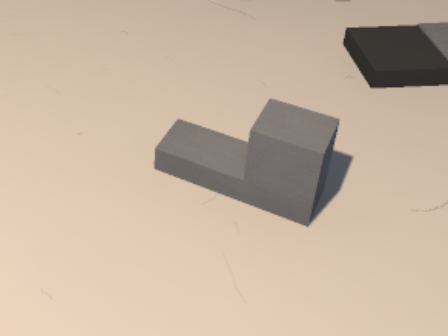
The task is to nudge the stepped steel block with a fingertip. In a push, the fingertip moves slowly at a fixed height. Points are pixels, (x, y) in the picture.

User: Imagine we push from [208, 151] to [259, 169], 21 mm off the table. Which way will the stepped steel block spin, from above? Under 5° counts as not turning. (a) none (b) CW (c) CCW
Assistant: c
